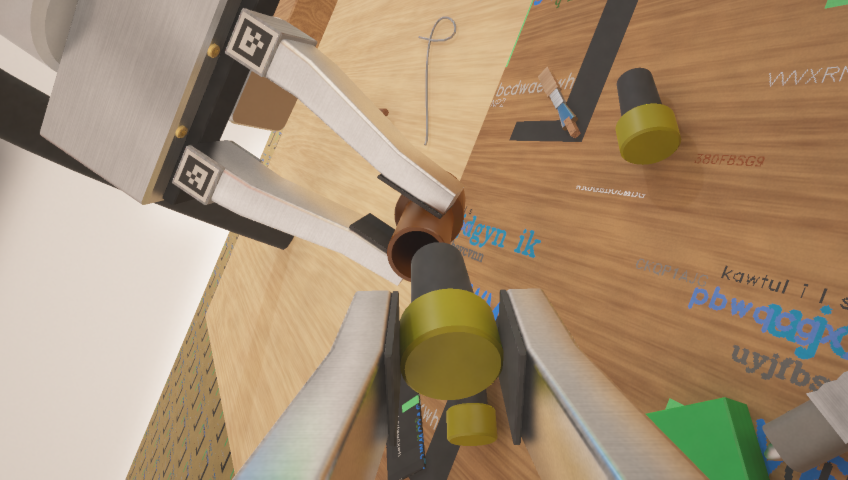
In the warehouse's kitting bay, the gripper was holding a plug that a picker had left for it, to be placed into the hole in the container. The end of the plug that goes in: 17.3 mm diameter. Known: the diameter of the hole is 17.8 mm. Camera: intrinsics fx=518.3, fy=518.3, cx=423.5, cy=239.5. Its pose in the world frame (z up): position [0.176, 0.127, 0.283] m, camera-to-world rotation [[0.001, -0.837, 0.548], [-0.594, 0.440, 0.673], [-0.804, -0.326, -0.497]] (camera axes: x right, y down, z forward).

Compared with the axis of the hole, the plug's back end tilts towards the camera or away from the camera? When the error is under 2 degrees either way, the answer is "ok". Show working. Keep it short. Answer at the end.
Tip at x=437, y=264
30 mm back along its center line: x=448, y=335
If it were straight, that would be at x=428, y=312
The difference has a component of 20.0 px away from the camera
At about 3.61 px/mm, that's 20.0 / 3.61 = 5.5 mm
Its back end leans asin(5.5 / 30) = 11° that way, so its tip points towards the camera
Answer: away
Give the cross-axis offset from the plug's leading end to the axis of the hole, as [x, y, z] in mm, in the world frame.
[-2.9, 9.1, 3.5]
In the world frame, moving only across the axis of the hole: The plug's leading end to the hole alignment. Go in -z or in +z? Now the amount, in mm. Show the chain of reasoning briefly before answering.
Move right ≈ -6.8 mm, along [-0.20, -0.48, -0.85]
Move away from the camera ≈ 7.6 mm, along [-0.57, 0.77, -0.30]
z: -6.8 × -0.85 + 7.6 × -0.3 = 3.5 mm
Answer: 3.5 mm +z
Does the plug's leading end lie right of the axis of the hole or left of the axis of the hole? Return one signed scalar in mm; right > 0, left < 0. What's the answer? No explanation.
6.8
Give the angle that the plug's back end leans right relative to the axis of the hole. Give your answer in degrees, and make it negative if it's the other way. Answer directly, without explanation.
12
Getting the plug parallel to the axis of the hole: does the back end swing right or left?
left
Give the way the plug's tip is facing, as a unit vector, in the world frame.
[0.91, 0.36, -0.18]
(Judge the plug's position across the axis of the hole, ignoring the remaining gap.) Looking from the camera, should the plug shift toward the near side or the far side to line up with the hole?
Far side
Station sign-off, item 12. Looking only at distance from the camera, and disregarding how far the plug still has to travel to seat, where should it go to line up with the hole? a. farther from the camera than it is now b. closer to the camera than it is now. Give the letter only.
a
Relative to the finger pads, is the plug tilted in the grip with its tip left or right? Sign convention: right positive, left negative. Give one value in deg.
-4
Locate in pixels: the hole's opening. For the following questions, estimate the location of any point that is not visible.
x=417, y=255
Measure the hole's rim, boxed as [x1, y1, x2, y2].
[391, 230, 443, 279]
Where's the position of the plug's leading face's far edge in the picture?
x=431, y=284
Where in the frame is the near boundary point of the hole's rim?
x=423, y=231
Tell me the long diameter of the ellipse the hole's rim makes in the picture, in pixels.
52
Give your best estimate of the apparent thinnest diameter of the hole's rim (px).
48
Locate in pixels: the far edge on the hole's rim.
x=412, y=278
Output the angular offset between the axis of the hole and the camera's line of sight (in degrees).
23
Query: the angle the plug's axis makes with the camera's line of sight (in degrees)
36
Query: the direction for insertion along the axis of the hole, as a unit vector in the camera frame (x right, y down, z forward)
[0.10, -0.34, 0.93]
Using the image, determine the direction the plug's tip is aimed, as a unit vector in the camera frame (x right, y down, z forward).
[-0.07, -0.55, 0.84]
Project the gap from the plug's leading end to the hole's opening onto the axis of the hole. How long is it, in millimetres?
21.1 mm
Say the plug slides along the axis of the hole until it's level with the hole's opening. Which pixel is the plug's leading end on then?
x=442, y=239
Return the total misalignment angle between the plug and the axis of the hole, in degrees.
16
